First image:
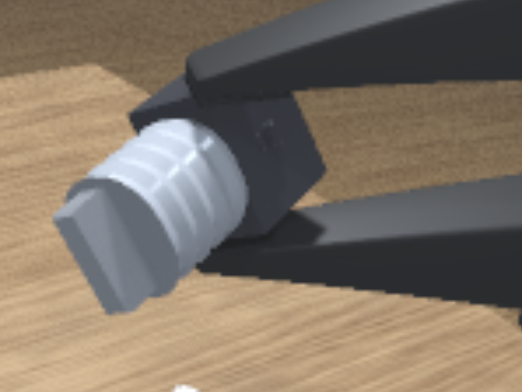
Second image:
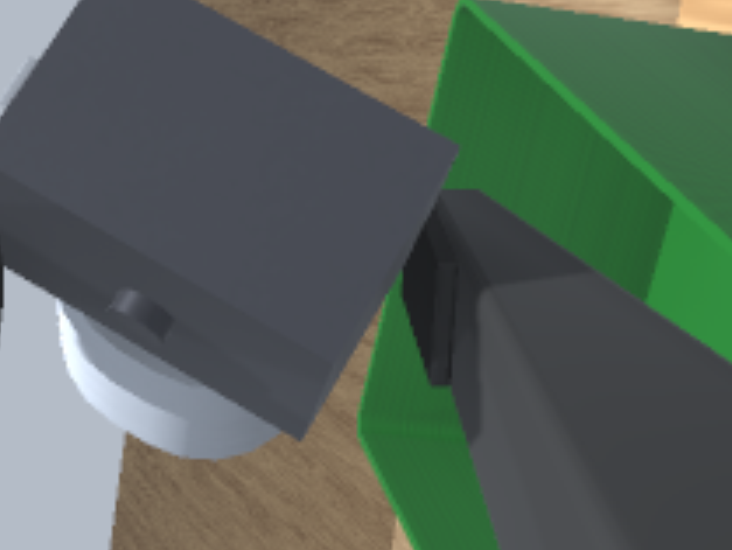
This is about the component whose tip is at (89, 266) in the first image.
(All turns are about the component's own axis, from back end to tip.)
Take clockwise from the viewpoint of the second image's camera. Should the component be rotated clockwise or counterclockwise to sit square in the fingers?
Counterclockwise

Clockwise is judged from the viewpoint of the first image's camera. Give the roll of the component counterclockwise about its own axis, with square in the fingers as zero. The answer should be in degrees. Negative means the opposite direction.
31

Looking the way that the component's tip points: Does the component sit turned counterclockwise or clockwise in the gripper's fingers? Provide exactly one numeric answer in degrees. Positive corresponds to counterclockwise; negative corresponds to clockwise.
-31

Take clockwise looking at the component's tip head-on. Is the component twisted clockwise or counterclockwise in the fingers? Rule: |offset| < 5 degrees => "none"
Counterclockwise
